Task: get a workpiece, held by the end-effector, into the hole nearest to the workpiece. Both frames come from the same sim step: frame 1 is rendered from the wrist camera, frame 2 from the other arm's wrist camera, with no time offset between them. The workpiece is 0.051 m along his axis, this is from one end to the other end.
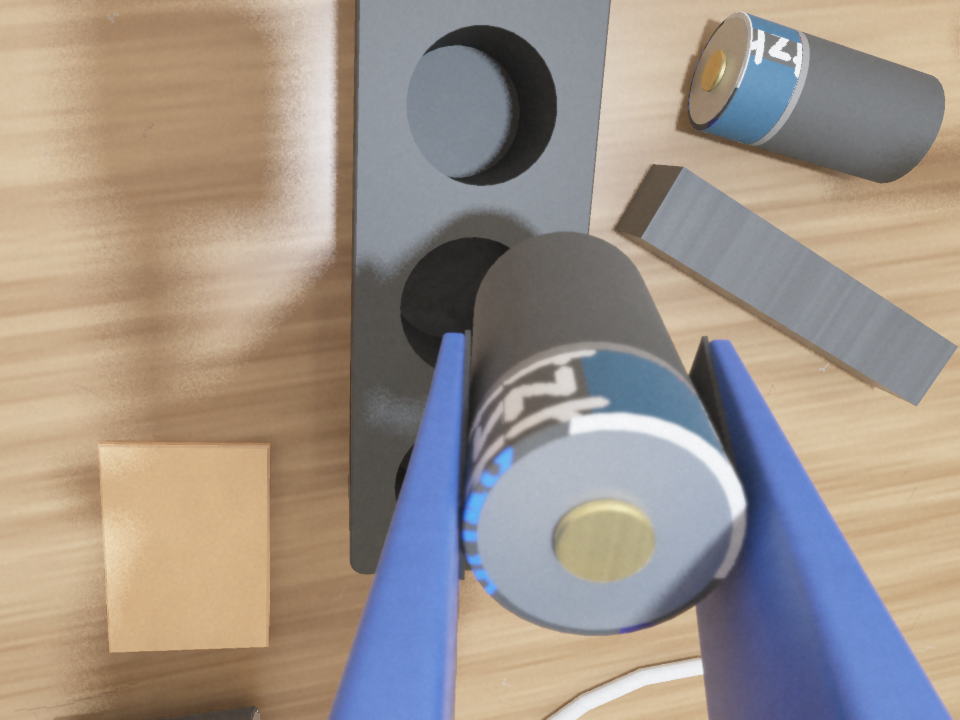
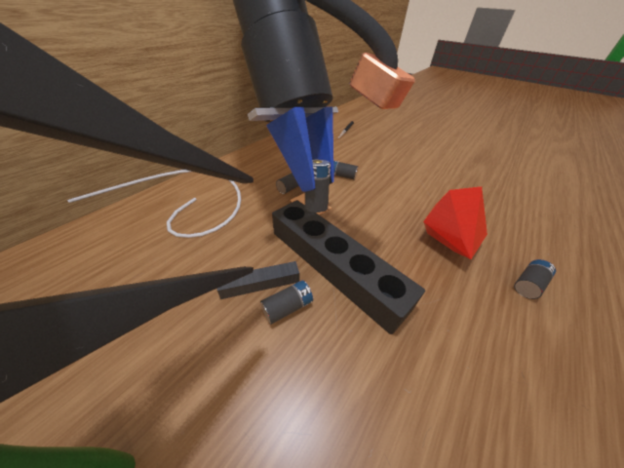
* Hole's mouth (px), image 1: (471, 309)
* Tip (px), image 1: (561, 314)
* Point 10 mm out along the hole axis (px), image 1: (480, 320)
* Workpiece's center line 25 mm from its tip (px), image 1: (577, 399)
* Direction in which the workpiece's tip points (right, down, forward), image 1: [0.01, -0.46, 0.89]
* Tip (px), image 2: (316, 207)
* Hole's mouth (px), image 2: (314, 228)
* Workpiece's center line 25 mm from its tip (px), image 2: (316, 186)
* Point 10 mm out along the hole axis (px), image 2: (314, 222)
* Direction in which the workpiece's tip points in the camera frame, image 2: [-0.02, 0.88, 0.48]
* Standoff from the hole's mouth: 40.0 mm
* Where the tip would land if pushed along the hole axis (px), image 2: (314, 233)
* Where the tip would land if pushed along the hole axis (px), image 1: (507, 270)

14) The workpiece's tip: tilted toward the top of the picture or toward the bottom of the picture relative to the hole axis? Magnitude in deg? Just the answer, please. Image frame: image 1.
11° up

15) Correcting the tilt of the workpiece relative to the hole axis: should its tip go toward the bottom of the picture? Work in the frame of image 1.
Yes

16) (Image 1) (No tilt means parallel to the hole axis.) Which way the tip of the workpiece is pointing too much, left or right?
It points too much to the right.

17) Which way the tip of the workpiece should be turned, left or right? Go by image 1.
It should be turned to the left.

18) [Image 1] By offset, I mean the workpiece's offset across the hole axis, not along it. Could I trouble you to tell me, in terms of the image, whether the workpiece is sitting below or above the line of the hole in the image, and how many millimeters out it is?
Above, 7.5 mm

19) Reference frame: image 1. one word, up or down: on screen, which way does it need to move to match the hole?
down

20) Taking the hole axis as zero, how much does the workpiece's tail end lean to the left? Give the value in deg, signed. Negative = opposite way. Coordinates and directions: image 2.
2

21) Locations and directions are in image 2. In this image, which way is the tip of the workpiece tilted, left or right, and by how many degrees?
Right, 2 degrees
